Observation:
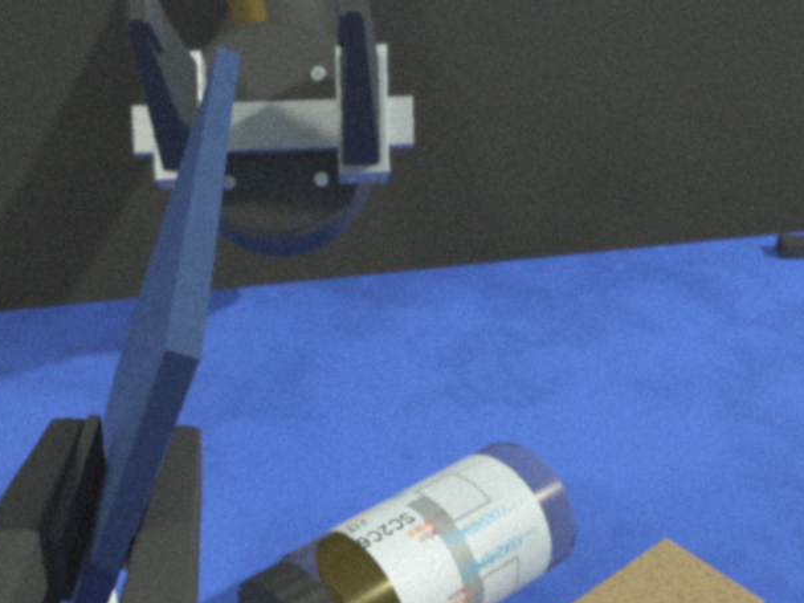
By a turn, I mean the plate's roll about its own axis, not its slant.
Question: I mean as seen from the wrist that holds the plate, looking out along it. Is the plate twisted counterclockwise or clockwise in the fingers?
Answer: clockwise
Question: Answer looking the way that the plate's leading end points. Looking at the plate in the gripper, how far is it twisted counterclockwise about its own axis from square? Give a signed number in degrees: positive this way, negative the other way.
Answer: -18
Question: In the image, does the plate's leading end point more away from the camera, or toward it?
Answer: away
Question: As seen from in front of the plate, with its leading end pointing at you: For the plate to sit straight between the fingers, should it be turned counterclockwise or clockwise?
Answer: clockwise
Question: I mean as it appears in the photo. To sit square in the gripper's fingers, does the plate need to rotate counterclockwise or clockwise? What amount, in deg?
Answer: counterclockwise, 18°
